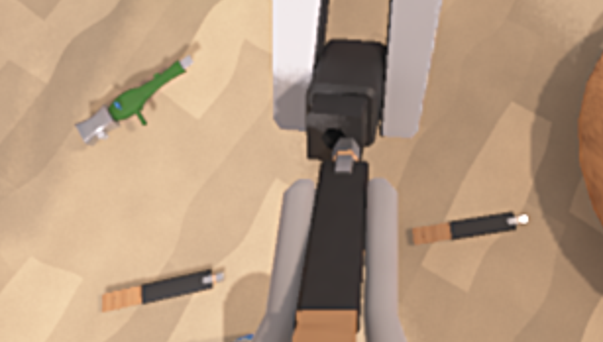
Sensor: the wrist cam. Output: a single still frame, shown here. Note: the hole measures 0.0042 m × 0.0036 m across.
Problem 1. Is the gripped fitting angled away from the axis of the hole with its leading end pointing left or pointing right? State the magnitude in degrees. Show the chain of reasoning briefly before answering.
Leading end at (346, 147)
30 mm back along its center line: (328, 311)
If it were straight, that would be at (306, 300)
The difference has a component of 24.4 px right
At about 8.81 px/mm, that's 24.4 / 8.81 = 2.8 mm
Its rear end leans asin(2.8 / 30) = 5° that way, so its leading end points left
Final answer: left, 5°
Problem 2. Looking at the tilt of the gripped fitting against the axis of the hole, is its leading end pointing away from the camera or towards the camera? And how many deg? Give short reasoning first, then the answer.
Leading end at (346, 147)
30 mm back along its center line: (328, 311)
If it were straight, that would be at (306, 300)
The difference has a component of 4.9 px away from the camera
At about 7.32 px/mm, that's 4.9 / 7.32 = 0.7 mm
Its rear end leans asin(0.7 / 30) = 1° that way, so its leading end points towards the camera
Final answer: towards, 1°
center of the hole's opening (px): (334, 138)
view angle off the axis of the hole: 34°
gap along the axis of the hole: 0.3 mm
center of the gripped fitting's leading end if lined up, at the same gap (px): (333, 139)
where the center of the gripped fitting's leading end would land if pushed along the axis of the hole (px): (347, 146)
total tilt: 5°
